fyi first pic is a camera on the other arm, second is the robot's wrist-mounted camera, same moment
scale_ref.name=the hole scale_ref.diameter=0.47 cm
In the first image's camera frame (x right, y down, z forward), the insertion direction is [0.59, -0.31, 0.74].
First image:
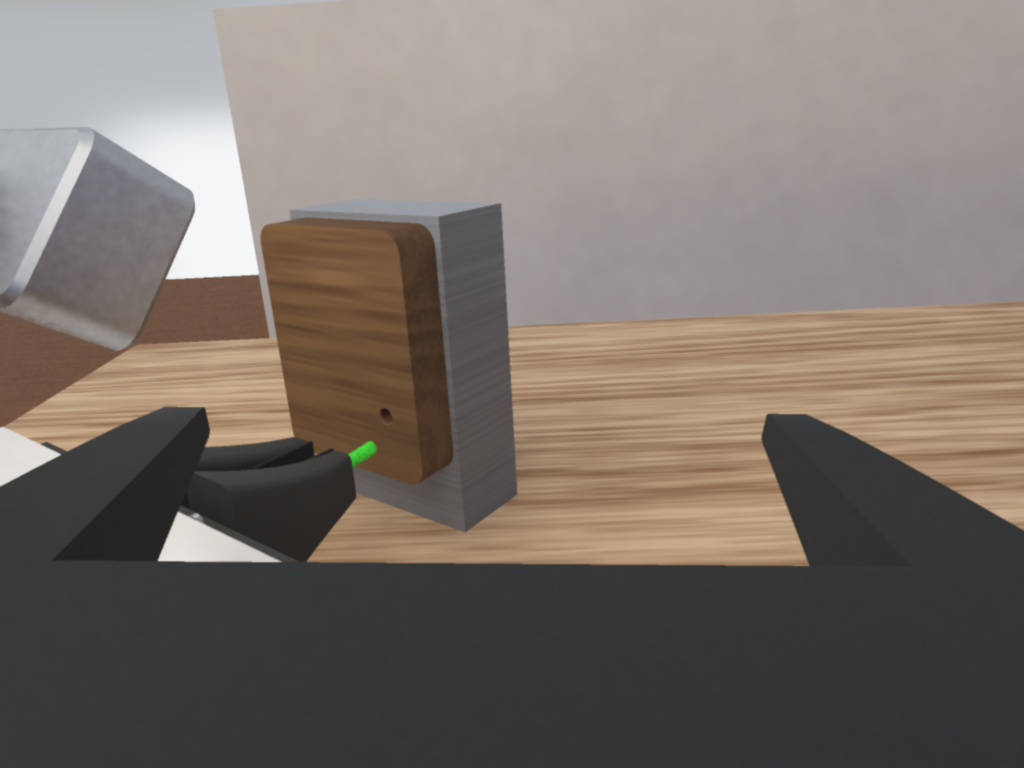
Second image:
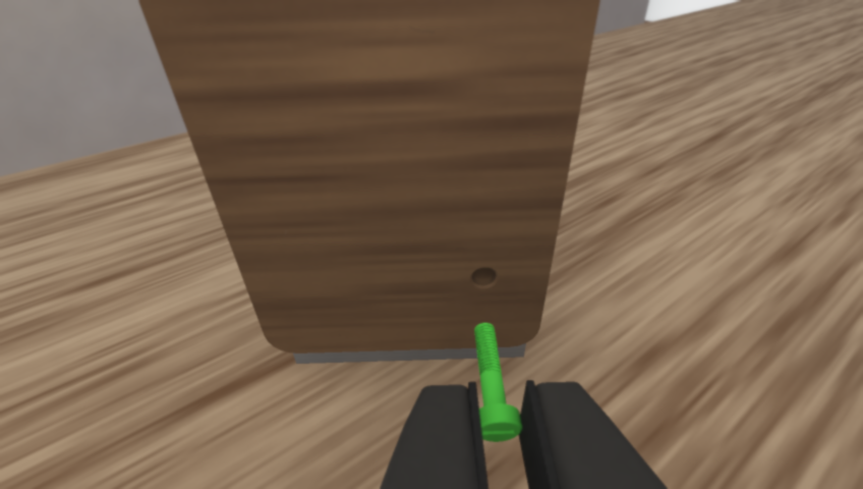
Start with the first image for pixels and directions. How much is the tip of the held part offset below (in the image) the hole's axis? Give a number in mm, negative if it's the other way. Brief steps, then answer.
Tip at [372, 447], hole at [385, 416]
Gap along the axis ≈ 6.4 mm
Pushed straight in, it lands at [387, 439]
Its miss has a component of 21.0 px down in the image
Scale that way ≈ 3.33 px/mm
Offset = 21.0 / 3.33 = 6.3 mm
Final answer: 6.3

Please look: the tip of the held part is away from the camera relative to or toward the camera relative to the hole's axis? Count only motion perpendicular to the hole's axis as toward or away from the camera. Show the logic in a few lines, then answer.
The first image: tip at [372, 447], hole at [385, 416]
The second image: tip at [484, 328], hole at [484, 278]
Let g be the gap along the axis, d the offset away from the first image's camera, and s the offset downward in the first image
s ≈ 6.3 mm
In the first image it looks 7.4 mm out along the axis: 0.78 g + 0.63 d - 0.01 s = 7.4
In the second image it looks -1.7 mm across the axis (right is positive): -0.94 d + 0.33 s = -1.7
Solving: g = 6.3 mm, d = 4.0 mm
Final answer: away

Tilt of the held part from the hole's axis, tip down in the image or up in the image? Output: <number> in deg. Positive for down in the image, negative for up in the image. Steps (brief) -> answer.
Tip at [372, 447]
10 mm back along its center line: [347, 462]
If it were straight, that would be at [346, 460]
The difference has a component of 2.5 px down in the image
At about 3.49 px/mm, that's 2.5 / 3.49 = 0.7 mm
Its tail end leans asin(0.7 / 10) = 4° that way, so its tip points up in the image
Final answer: -4
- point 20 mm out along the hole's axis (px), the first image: [334, 441]
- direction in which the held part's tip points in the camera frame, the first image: [0.58, -0.39, 0.71]
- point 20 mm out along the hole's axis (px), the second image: [498, 360]
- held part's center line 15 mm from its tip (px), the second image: [494, 400]
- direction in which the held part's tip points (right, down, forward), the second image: [-0.02, -0.66, 0.75]
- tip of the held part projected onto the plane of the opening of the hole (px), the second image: [480, 305]

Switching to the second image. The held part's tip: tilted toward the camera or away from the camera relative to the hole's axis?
toward
